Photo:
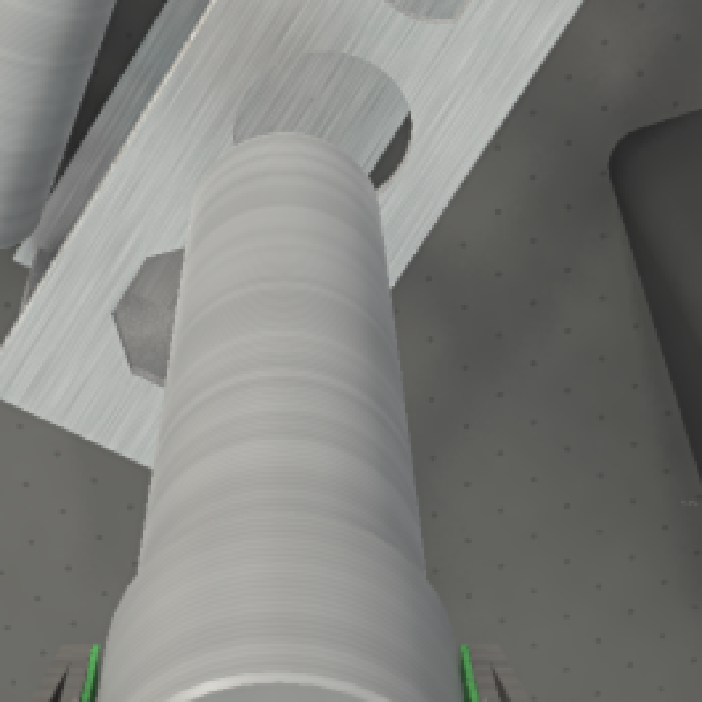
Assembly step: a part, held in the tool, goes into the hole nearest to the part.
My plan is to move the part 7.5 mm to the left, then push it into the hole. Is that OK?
Not yet. That move goes the wrong way. Tilt the part's tail end 2 degrees to the right and 3 degrees away from the viewer, pivoting on its tip. Shift the part 7.5 mm to the right. Then guide it straight in.
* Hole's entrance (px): [323, 134]
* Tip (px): [285, 221]
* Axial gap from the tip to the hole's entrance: 23.5 mm
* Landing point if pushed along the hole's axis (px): [279, 141]
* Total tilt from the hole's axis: 4 degrees
